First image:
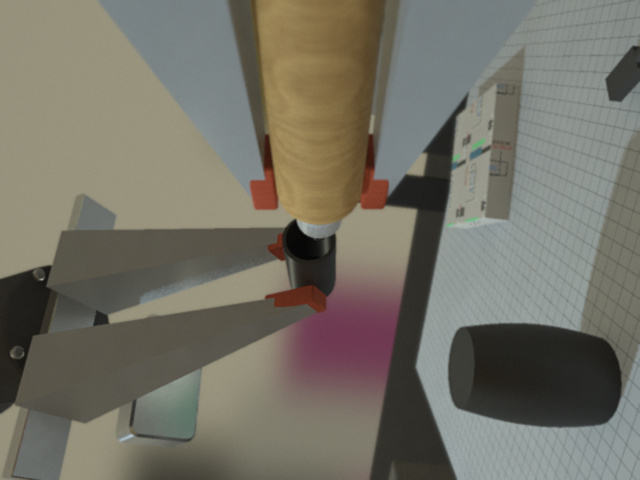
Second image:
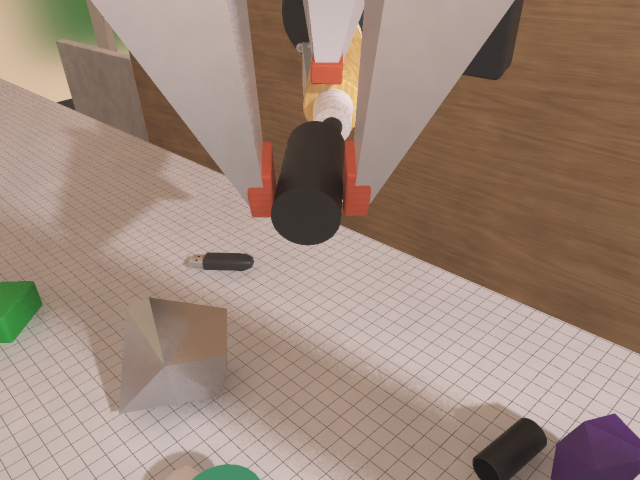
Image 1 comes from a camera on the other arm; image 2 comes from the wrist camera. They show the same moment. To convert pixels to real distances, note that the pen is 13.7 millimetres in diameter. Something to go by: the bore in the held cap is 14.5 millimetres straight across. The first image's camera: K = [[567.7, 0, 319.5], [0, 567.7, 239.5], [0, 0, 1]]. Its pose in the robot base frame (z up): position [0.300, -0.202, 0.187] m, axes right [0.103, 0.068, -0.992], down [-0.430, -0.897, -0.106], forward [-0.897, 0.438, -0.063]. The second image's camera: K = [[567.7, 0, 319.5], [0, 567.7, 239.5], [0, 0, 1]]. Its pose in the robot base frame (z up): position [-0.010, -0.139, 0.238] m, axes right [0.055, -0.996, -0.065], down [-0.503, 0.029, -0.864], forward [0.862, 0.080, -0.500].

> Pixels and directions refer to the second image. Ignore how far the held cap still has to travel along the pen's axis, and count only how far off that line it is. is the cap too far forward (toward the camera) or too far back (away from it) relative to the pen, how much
too far forward, 3 mm
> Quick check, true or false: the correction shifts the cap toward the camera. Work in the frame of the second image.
False
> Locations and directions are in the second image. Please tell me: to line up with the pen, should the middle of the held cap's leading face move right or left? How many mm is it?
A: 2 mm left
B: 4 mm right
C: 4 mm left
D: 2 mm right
B
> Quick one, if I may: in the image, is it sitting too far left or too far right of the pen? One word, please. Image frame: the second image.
left
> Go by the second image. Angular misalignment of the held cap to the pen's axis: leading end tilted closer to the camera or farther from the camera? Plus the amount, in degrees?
1 deg closer
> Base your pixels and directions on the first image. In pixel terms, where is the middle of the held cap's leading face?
(309, 238)
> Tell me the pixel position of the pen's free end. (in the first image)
(319, 234)
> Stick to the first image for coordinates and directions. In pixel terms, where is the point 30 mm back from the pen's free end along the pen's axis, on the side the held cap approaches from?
(319, 274)
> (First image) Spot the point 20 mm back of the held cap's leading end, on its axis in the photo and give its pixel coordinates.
(311, 263)
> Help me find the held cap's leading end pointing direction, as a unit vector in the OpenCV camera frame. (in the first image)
[-0.02, -0.42, -0.91]
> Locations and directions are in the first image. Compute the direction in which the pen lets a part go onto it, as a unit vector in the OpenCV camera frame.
[0.00, -0.44, -0.90]
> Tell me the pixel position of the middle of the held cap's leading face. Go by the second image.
(316, 147)
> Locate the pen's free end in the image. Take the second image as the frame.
(330, 141)
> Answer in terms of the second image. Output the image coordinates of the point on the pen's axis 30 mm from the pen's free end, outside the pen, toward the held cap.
(327, 192)
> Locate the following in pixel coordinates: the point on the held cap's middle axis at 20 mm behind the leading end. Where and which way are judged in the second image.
(310, 184)
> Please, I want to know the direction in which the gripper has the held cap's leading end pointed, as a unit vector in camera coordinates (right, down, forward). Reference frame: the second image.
[0.07, -0.61, 0.79]
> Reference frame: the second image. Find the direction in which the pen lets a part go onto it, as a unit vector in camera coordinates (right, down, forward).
[0.05, -0.59, 0.81]
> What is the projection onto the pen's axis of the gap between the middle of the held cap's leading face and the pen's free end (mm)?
11
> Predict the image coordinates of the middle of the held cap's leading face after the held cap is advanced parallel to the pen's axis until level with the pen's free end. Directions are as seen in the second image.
(318, 131)
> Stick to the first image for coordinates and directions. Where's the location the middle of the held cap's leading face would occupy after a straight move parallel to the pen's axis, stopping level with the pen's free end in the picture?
(308, 222)
